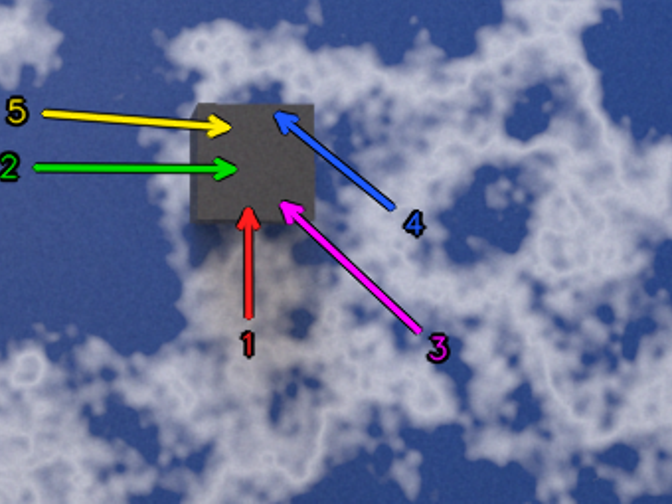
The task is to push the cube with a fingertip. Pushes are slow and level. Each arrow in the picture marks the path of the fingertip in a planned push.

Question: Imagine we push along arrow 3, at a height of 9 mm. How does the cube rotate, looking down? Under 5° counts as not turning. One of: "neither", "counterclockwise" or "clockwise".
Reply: neither
